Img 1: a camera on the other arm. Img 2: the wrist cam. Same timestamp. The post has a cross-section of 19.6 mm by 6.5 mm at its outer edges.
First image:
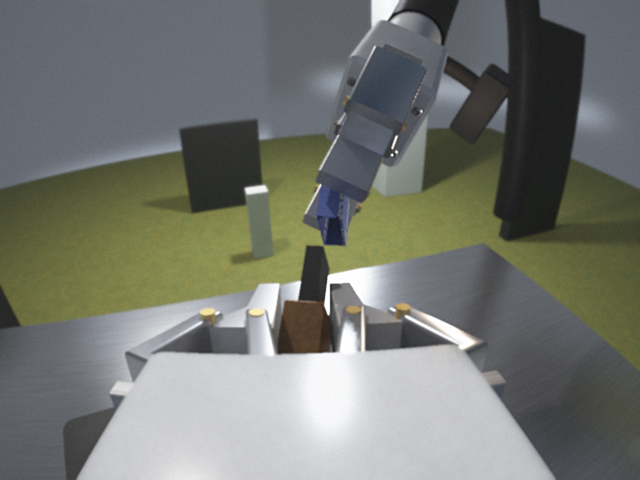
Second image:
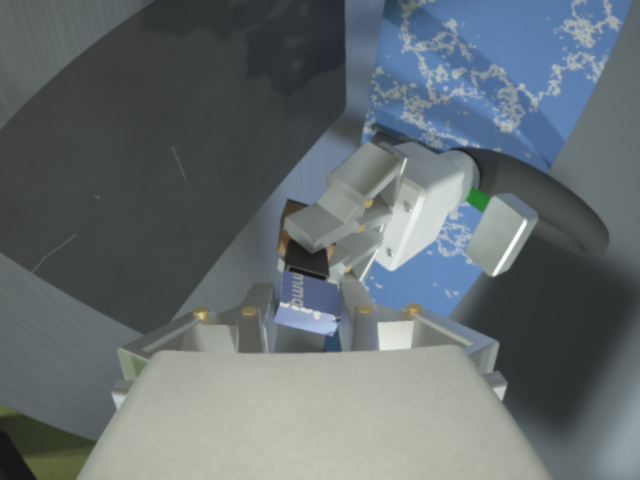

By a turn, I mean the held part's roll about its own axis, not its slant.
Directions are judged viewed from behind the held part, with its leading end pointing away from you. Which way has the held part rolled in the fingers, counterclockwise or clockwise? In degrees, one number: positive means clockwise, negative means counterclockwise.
19.6
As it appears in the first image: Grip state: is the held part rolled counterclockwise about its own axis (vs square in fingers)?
yes
